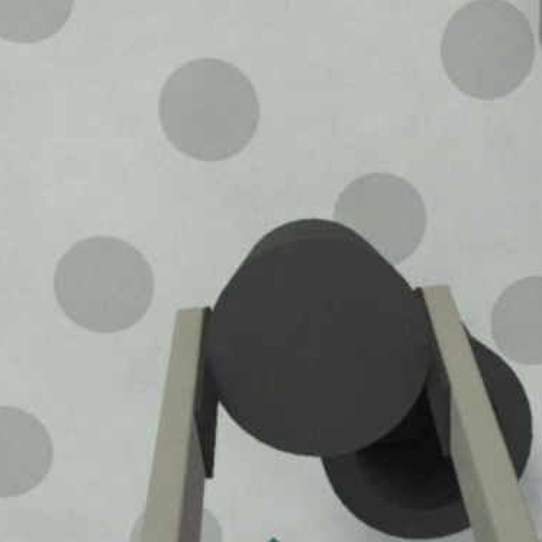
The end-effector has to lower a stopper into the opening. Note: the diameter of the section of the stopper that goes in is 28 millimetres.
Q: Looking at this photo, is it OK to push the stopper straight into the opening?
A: Not yet. Tilt the stopper's rear end 5° to the right, pivoting on its leading end. Shift the stopper 22.2 mm to the right and 28.8 mm toward the bottom of the picture. Then slide it straight in.

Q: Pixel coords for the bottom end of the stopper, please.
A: [312, 293]

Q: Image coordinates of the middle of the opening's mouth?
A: [429, 439]

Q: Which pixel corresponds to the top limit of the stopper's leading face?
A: [312, 218]

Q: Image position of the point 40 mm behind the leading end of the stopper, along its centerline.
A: [318, 349]

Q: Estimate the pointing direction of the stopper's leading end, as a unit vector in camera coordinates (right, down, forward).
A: [-0.05, -0.24, 0.97]

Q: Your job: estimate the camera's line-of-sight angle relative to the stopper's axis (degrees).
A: 11°

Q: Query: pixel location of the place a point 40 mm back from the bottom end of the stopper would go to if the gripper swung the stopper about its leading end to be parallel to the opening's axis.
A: [345, 340]

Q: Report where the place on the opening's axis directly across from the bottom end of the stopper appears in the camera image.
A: [434, 445]

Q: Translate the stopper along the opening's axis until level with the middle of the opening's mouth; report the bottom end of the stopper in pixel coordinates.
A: [310, 290]
